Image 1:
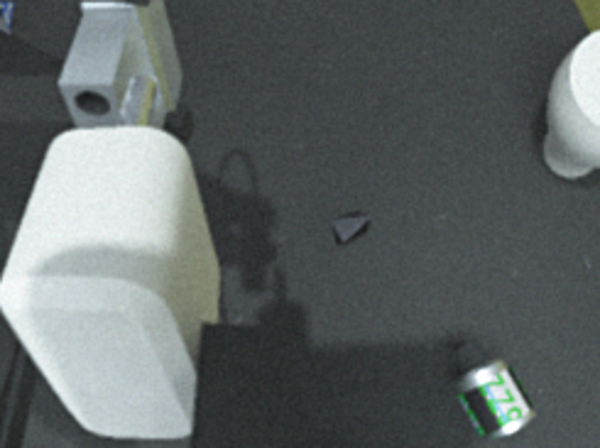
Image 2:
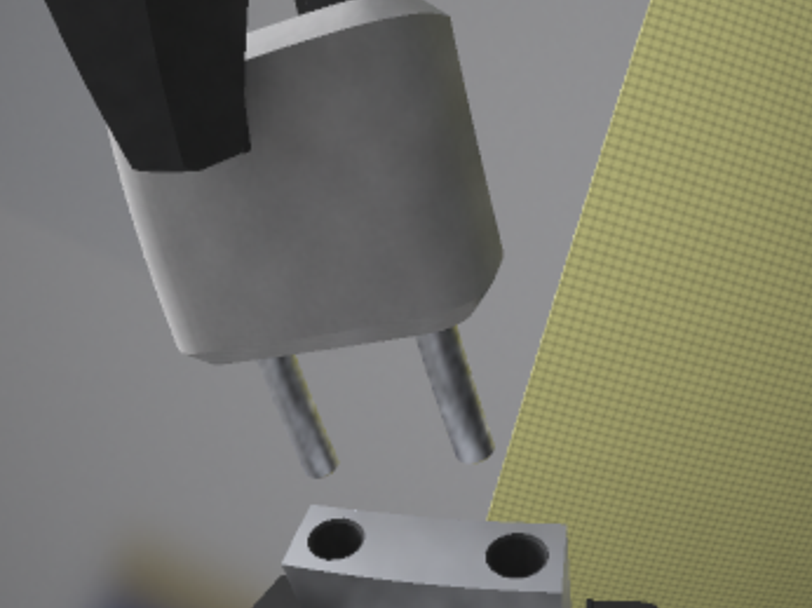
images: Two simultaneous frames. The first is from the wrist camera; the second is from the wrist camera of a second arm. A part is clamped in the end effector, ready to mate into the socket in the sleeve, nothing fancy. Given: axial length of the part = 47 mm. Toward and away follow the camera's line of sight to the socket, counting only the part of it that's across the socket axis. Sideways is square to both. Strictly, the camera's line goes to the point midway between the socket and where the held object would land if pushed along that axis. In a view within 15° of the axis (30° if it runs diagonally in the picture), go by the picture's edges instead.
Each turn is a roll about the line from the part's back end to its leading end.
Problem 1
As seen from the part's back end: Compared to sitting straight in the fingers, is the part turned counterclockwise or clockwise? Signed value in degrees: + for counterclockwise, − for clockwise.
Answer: 8
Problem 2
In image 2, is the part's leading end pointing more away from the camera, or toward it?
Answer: away
